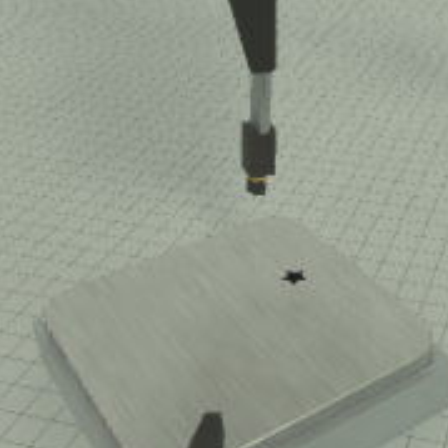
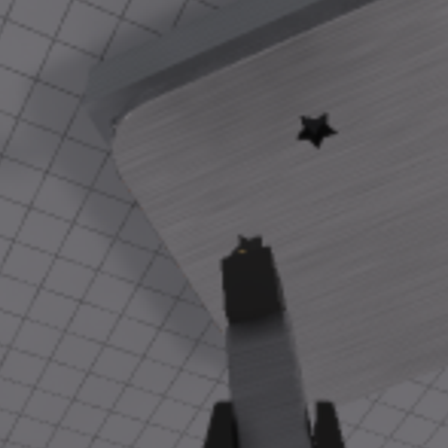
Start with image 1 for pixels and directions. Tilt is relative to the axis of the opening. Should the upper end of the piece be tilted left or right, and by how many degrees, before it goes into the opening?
Left, 7 degrees

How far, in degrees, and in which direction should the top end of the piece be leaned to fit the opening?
7° to the left

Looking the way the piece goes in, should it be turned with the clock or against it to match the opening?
Against it

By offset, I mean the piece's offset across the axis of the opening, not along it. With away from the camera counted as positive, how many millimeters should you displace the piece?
-11.9 mm

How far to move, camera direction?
11.9 mm toward the camera.

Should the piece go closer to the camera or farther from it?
Closer

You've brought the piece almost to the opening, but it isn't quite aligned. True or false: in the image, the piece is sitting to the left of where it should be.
True
